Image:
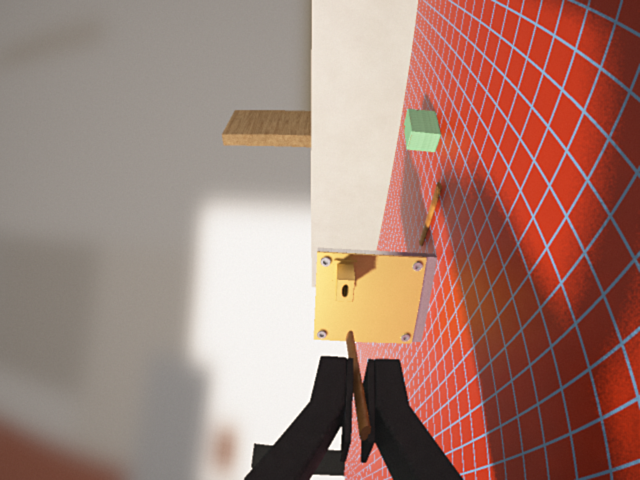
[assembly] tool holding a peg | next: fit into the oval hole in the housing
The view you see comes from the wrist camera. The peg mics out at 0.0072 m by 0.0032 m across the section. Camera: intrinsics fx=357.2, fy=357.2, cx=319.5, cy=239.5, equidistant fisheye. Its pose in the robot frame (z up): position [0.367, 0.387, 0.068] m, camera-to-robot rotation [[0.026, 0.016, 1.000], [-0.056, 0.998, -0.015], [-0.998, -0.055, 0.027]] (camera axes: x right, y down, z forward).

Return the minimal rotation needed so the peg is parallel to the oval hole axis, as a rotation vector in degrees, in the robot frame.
[1, 3, 0]

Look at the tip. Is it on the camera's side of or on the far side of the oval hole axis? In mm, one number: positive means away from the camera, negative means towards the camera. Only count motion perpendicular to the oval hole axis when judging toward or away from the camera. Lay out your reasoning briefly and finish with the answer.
Tip at [349, 337], oval hole at [345, 290]
Gap along the axis ≈ 50.5 mm
Pushed straight in, it lands at [346, 286]
Its miss has a component of 4.2 px towards the camera
Scale that way ≈ 1.62 px/mm
Offset = 4.2 / 1.62 = 2.6 mm
Answer: -2.6

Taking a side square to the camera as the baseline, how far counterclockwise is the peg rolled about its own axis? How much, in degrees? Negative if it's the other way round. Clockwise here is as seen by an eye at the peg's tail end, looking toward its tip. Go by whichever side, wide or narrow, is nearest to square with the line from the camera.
-19

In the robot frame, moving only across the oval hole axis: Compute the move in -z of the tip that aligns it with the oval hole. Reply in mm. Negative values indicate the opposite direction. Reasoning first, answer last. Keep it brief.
Move right ≈ -0.9 mm, along [-0.04, -0.12, -0.99]
Move away from the camera ≈ 2.6 mm, along [0.32, 0.94, -0.12]
z: -0.9 × -0.99 + 2.6 × -0.12 = 0.6 mm
Answer: -0.6

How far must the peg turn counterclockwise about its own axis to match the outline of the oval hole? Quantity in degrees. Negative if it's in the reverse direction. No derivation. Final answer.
6

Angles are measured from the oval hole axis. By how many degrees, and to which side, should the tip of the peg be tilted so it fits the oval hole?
4° to the right

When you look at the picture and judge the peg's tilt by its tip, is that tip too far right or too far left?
The tip is too far left.
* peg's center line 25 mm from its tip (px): [355, 374]
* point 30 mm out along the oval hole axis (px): [346, 318]
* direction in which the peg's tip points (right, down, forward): [-0.02, -0.32, 0.95]
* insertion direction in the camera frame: [0.04, -0.31, 0.95]
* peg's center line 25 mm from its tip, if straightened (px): [351, 374]
